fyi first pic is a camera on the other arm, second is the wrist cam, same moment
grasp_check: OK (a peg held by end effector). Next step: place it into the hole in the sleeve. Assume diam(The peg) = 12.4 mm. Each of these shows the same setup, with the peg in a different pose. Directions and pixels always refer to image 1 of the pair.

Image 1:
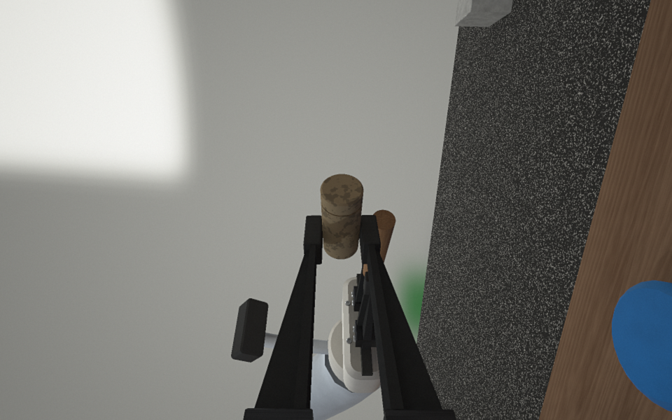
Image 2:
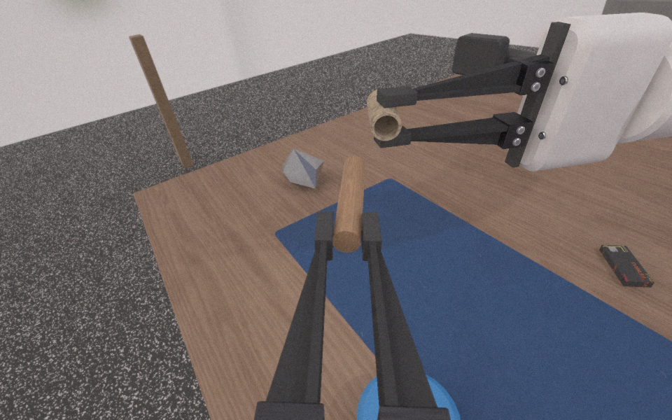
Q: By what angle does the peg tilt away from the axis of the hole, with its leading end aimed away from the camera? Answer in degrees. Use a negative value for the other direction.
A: -5
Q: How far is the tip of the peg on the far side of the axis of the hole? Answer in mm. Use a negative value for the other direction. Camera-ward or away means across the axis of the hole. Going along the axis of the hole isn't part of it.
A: 20
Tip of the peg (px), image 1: [383, 219]
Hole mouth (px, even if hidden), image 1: [340, 244]
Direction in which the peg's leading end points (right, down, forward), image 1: [-0.02, -0.56, -0.83]
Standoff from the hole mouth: 3 mm

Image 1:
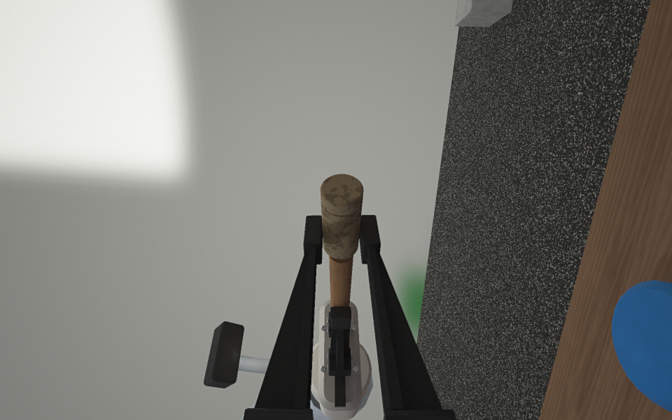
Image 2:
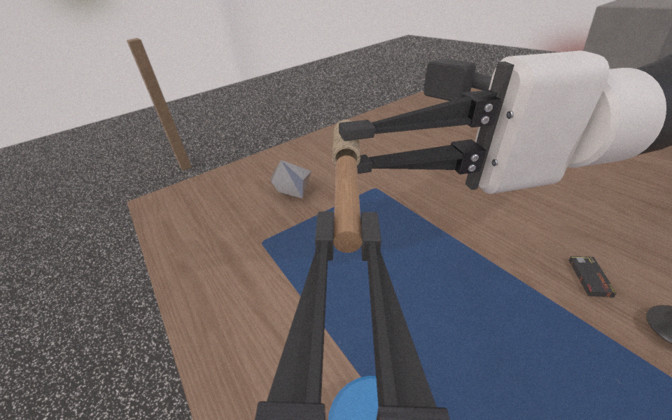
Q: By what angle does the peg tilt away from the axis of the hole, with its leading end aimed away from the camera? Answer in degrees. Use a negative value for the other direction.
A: 0
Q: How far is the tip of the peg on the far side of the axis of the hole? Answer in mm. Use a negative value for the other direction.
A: 0
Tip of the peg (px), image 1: [341, 252]
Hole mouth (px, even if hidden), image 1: [340, 244]
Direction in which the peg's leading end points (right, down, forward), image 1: [-0.02, -0.62, -0.78]
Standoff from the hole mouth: 7 mm
